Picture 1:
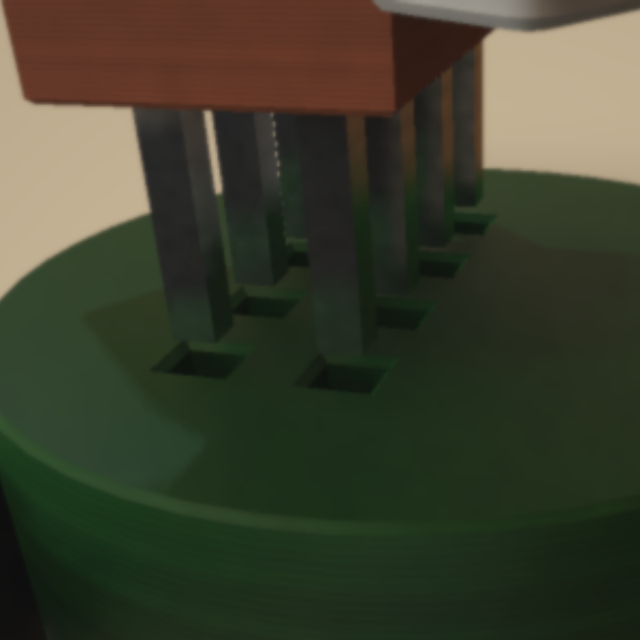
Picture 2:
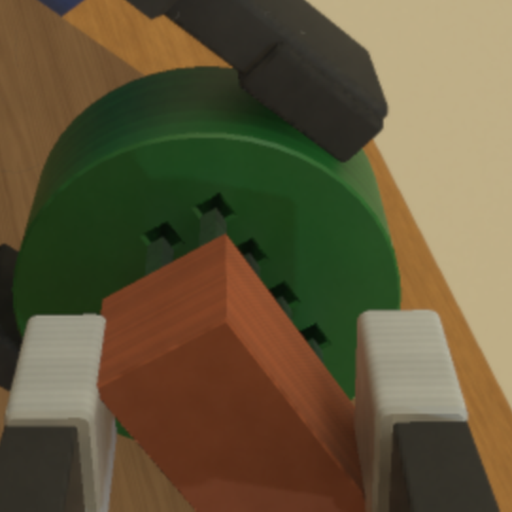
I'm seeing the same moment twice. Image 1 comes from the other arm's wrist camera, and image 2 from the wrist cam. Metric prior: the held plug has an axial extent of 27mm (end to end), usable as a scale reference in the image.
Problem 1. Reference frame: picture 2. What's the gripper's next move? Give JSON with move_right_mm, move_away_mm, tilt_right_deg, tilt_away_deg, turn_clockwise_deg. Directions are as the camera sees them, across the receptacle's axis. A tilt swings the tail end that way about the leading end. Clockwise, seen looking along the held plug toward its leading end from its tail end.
{"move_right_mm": 0.2, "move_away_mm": -0.1, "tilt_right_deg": 0, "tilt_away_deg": 0, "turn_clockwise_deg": 0}
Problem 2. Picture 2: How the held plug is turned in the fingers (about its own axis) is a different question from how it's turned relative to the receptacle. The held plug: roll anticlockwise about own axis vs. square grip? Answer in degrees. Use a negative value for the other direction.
31
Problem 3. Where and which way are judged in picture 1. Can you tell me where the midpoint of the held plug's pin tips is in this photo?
(349, 258)
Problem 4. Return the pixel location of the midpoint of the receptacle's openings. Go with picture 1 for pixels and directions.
(348, 281)
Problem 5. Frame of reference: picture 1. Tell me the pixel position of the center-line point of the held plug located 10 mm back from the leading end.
(336, 79)
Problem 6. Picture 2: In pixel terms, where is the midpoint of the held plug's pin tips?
(236, 299)
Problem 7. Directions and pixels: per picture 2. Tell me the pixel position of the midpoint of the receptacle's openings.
(237, 291)
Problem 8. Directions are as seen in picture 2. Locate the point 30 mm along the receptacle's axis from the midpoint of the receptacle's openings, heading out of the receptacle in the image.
(243, 466)
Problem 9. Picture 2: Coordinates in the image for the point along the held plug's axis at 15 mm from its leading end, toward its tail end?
(239, 378)
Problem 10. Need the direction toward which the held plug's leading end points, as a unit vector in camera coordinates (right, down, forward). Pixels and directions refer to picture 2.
[0.01, -0.38, 0.93]
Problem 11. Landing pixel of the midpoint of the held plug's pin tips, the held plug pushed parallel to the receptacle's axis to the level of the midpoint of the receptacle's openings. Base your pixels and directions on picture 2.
(236, 291)
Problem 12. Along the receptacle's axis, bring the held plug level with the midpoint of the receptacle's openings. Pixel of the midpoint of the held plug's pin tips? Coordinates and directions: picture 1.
(351, 282)
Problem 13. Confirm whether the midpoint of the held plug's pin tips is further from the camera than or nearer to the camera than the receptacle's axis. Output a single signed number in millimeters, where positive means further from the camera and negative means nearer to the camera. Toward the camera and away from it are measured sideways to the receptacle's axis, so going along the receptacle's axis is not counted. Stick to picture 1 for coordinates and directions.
-0.1
